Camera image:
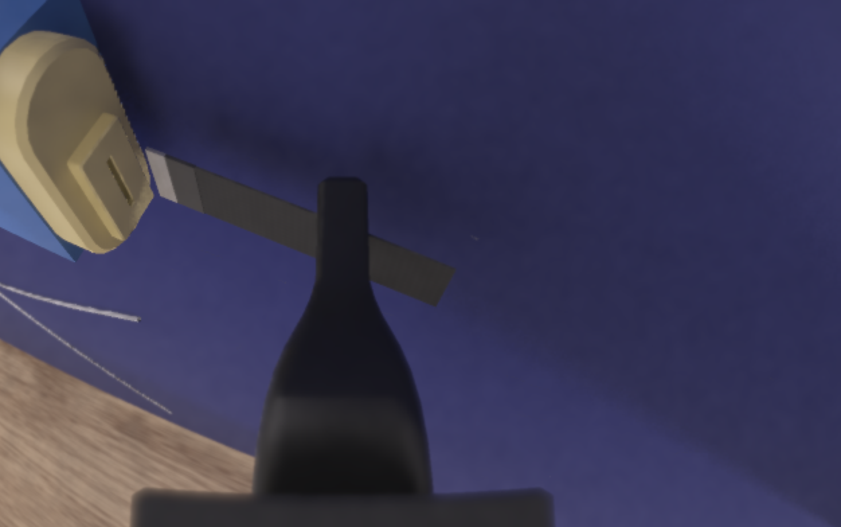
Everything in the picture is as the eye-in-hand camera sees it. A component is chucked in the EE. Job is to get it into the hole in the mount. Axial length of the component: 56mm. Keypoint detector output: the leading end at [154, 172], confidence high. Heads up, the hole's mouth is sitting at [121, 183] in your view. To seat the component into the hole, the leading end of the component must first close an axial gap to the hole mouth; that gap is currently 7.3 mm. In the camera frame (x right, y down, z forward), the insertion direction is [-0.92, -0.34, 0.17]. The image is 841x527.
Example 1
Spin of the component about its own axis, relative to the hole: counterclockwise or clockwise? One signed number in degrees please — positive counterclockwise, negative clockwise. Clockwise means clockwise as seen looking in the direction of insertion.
-1.4

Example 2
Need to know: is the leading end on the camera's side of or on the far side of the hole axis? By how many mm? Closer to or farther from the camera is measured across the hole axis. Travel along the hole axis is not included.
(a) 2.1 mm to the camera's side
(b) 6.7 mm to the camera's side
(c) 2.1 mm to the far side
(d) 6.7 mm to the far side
a

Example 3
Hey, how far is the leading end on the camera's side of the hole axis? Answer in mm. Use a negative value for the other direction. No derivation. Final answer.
2.1

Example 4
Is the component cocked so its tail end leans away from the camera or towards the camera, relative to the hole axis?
Away

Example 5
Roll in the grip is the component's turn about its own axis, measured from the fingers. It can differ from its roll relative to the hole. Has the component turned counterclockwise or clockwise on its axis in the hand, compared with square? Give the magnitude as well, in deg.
Clockwise, 1.4°

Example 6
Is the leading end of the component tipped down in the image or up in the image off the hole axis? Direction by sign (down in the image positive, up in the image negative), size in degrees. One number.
-1.8

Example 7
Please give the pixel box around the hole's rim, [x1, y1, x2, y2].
[107, 157, 134, 206]

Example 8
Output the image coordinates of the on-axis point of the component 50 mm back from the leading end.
[410, 274]

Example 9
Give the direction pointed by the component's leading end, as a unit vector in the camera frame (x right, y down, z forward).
[-0.92, -0.37, 0.11]

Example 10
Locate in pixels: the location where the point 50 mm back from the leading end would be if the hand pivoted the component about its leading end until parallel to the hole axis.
[413, 265]

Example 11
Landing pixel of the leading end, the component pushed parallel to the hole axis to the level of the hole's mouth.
[123, 161]

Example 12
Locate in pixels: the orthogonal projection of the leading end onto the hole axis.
[151, 194]
